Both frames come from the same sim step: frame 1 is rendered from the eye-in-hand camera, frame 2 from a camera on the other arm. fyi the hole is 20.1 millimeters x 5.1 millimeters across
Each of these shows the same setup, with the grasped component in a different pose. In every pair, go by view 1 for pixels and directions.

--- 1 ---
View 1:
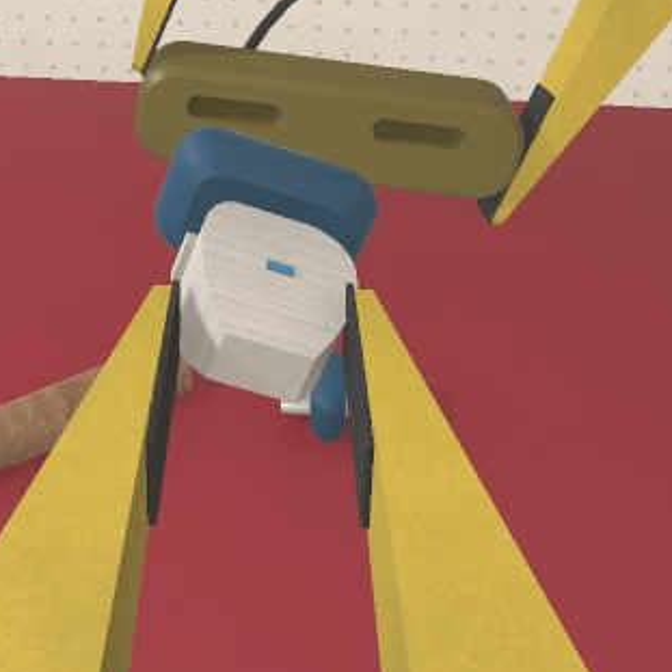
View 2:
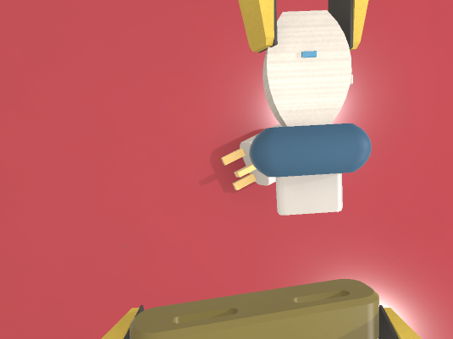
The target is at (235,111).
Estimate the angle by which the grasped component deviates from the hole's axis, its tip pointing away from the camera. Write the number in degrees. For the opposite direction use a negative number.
-2.3
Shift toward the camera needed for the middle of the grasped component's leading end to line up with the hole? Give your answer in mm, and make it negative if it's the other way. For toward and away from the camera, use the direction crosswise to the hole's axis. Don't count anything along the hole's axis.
-6
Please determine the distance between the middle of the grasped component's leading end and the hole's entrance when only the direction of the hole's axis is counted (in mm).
30 mm

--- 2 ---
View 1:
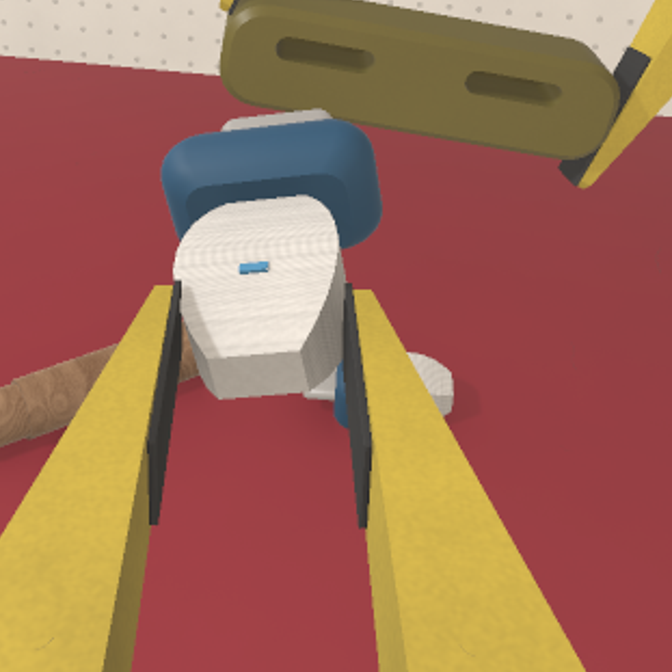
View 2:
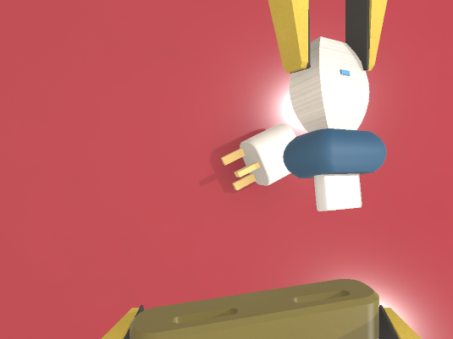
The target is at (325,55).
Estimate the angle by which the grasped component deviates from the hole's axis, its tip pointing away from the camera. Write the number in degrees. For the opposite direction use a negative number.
-10.5
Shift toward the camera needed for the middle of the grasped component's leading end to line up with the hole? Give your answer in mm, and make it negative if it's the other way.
2
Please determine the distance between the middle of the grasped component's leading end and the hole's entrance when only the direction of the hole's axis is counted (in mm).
28 mm

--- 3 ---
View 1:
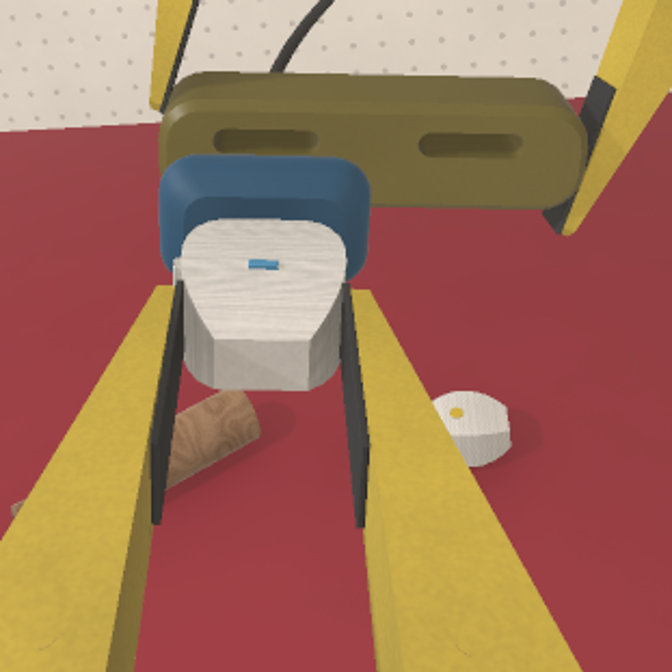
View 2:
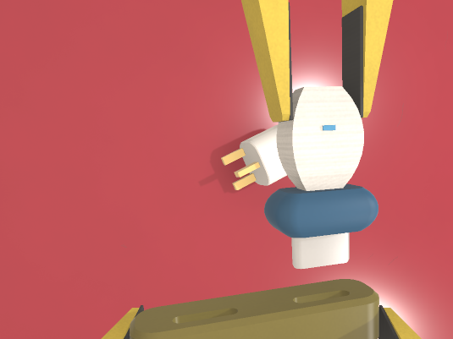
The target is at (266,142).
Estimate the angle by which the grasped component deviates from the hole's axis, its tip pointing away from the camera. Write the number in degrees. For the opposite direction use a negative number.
0.0
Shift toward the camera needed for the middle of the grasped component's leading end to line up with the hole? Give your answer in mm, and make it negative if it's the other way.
0
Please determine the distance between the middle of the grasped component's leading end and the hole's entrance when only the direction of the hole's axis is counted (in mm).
11 mm

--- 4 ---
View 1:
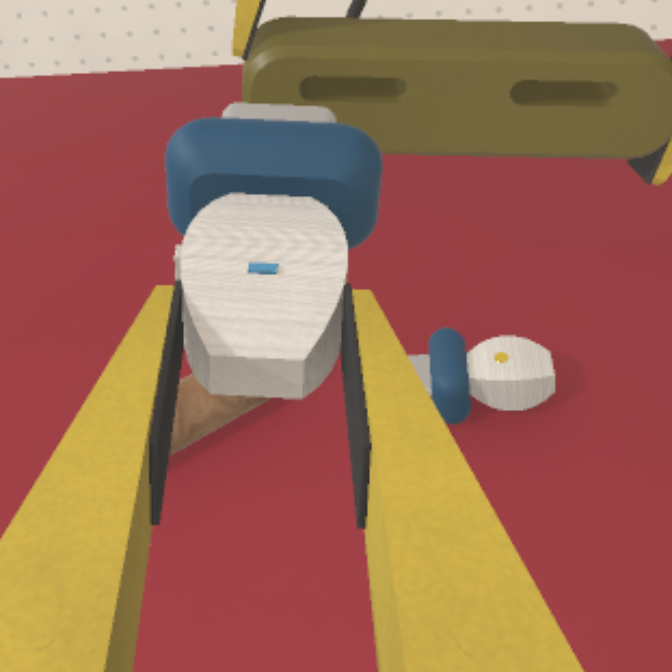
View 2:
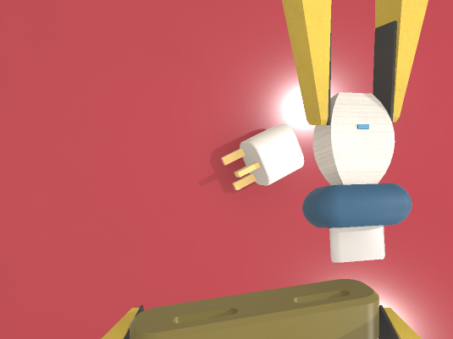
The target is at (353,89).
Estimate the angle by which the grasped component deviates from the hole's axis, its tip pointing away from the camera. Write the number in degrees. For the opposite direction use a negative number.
-10.4
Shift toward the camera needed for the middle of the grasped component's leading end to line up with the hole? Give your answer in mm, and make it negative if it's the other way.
-1
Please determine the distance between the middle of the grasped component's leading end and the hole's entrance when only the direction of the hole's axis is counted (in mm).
11 mm

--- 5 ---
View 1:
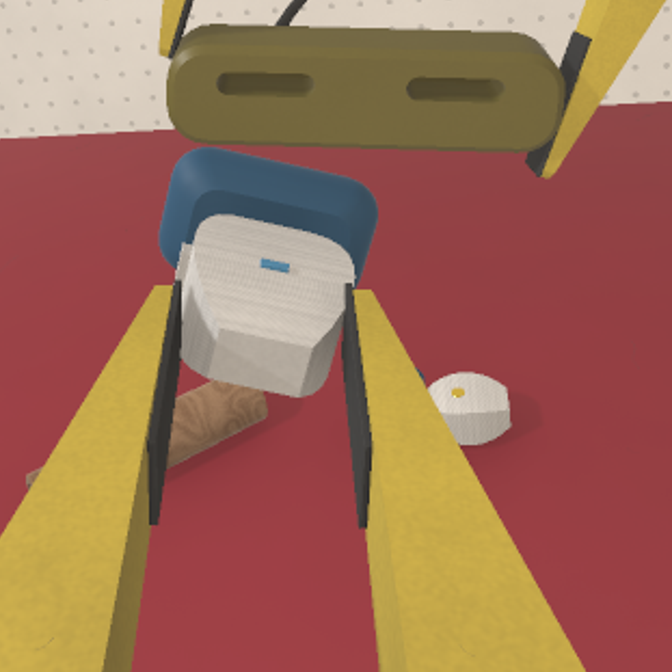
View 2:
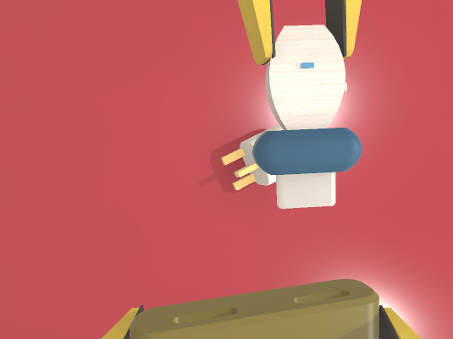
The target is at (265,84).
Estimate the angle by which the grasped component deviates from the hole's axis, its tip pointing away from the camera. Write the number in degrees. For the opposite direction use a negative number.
0.0
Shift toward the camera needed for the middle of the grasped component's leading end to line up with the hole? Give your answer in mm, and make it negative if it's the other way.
7
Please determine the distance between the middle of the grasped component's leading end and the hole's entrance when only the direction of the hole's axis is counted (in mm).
30 mm
